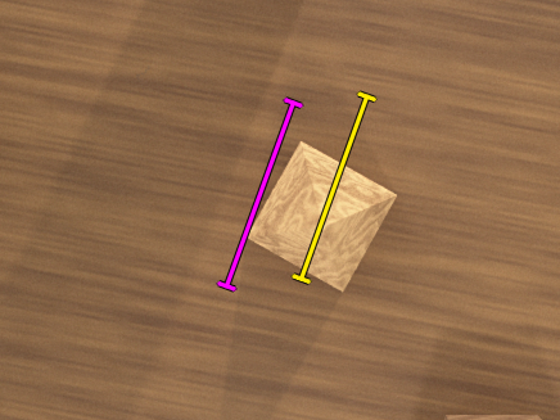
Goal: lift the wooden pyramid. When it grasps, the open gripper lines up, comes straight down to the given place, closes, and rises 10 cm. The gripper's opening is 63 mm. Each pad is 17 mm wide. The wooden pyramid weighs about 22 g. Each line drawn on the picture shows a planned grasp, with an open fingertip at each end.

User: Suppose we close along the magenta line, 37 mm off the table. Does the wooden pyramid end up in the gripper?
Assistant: No
